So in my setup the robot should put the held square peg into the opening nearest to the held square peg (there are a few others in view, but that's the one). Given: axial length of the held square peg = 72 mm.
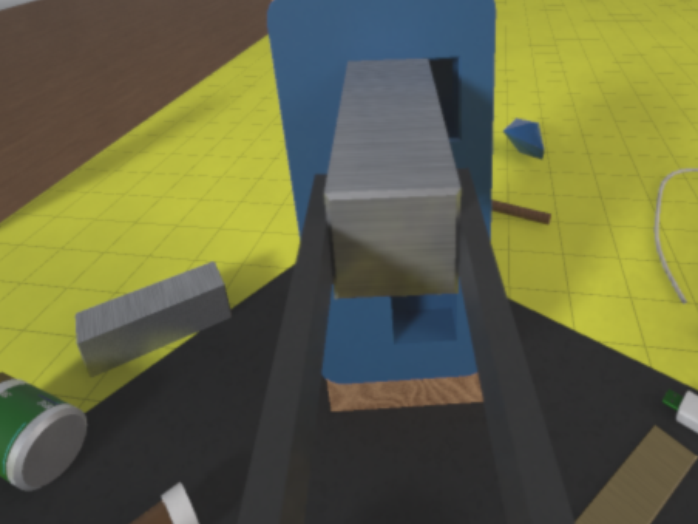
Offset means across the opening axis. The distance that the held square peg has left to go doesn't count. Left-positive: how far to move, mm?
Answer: -7.8 mm
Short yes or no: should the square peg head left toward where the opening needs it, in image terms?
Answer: No
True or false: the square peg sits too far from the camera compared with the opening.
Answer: False
